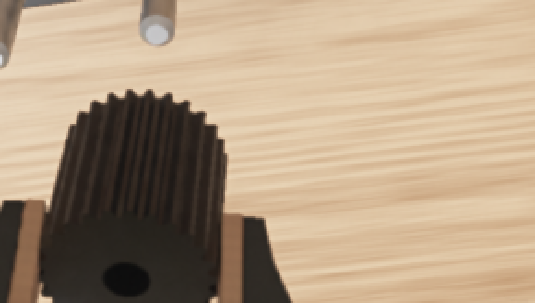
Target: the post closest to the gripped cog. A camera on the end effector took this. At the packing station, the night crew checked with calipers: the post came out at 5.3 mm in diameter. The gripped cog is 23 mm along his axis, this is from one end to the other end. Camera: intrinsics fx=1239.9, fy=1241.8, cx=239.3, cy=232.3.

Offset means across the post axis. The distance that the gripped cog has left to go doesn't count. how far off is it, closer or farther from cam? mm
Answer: farther, 2 mm

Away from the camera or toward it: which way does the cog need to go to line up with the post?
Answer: toward

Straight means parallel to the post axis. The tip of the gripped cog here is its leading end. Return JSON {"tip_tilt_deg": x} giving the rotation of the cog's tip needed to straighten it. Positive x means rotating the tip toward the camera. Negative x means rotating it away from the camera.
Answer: {"tip_tilt_deg": -2.0}

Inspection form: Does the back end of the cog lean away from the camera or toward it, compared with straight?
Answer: The back end leans 2.0° away from the camera.

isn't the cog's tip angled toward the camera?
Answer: yes

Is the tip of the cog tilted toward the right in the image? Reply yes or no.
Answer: yes

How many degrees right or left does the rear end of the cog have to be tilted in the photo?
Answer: 2.4° right.
